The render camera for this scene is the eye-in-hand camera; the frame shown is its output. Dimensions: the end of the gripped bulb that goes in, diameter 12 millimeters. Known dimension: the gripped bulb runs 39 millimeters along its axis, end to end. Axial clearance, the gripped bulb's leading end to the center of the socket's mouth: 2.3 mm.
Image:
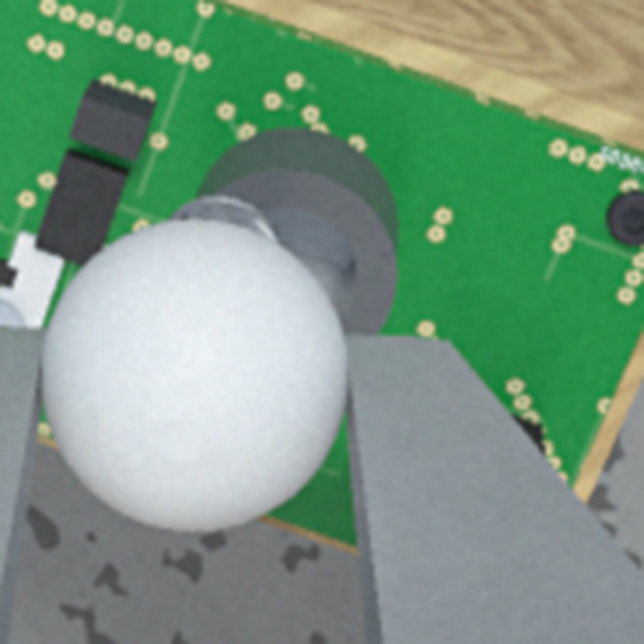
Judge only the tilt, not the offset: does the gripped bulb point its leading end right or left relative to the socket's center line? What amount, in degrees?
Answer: Left, 1°
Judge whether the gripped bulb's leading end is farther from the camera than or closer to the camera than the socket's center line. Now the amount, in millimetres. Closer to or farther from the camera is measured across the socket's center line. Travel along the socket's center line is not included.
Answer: Closer, 1 mm
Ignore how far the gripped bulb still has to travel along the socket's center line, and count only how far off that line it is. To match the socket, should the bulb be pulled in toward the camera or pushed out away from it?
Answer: Pushed out
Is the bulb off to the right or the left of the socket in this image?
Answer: The left
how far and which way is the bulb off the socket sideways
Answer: 6 mm left
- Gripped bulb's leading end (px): (220, 255)
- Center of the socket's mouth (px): (286, 274)
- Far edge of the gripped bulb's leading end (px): (208, 312)
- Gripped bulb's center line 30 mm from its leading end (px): (190, 391)
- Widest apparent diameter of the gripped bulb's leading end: 126 px
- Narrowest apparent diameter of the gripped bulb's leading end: 117 px
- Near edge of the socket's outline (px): (301, 209)
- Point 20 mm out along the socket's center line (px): (271, 362)
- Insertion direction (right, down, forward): [0.10, -0.28, 0.96]
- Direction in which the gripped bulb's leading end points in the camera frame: [0.08, -0.27, 0.96]
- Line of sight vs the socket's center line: 22°
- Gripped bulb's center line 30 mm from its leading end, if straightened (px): (183, 394)
